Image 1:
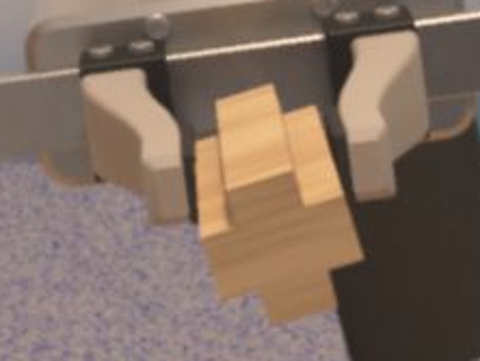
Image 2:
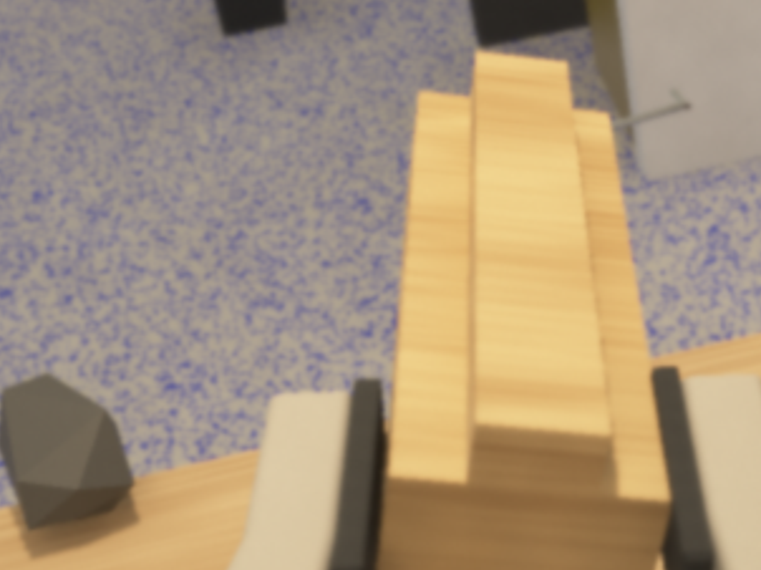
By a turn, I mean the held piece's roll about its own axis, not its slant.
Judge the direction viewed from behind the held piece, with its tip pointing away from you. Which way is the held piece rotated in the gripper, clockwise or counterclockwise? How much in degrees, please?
Clockwise, 10 deg

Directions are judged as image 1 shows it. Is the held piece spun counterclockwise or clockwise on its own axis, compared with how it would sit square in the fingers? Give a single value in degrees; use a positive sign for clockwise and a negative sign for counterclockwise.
-10

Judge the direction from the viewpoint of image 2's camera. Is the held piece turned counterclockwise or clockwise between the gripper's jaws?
Clockwise
